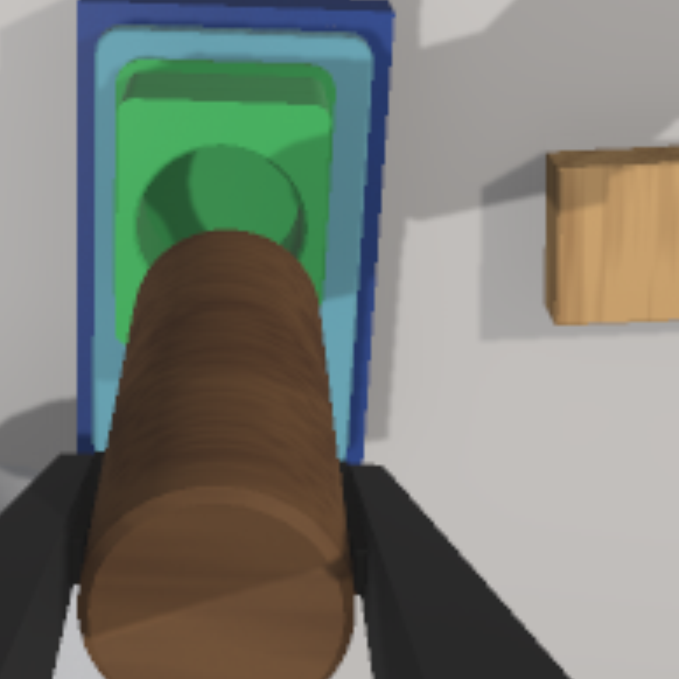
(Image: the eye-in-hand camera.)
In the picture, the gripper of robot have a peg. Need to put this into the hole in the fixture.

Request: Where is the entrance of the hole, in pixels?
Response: [219, 229]

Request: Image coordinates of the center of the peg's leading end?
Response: [227, 315]

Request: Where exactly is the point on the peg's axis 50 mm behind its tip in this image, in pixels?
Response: [221, 471]

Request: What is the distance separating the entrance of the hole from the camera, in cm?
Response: 25.6 cm

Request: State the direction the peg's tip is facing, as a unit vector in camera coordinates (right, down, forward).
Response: [0.02, -0.34, 0.94]

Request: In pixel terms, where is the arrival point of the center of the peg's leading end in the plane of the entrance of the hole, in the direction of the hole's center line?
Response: [229, 241]

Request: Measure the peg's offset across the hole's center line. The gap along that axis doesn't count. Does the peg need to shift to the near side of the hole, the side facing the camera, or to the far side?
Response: near

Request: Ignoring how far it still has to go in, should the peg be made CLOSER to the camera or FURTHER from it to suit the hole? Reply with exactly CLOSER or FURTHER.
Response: CLOSER

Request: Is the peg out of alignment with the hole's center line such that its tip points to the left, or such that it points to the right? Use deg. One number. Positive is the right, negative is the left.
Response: 0.0

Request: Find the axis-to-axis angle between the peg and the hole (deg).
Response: 0.0°
